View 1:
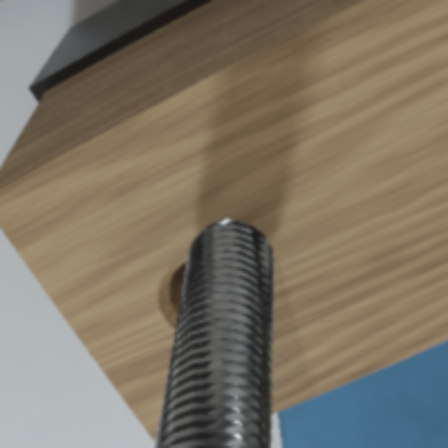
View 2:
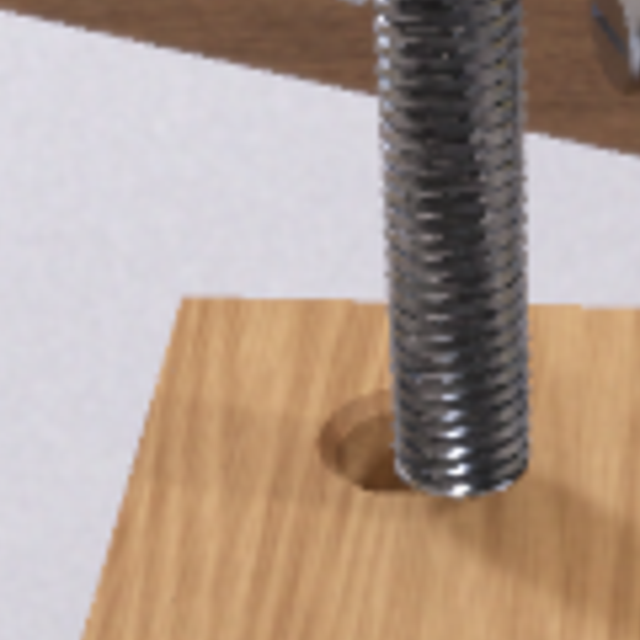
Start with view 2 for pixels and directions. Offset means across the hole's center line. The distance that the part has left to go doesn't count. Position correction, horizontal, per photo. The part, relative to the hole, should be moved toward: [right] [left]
Left
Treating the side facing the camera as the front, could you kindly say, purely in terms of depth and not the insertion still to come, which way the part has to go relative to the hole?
Toward the back
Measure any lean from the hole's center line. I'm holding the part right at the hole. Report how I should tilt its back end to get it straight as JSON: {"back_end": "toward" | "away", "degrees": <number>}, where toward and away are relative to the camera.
{"back_end": "toward", "degrees": 3}
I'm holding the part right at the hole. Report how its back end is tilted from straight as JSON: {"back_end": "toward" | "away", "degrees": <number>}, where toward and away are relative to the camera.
{"back_end": "away", "degrees": 3}
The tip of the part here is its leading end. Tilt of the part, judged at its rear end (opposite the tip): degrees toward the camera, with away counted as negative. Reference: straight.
-3°
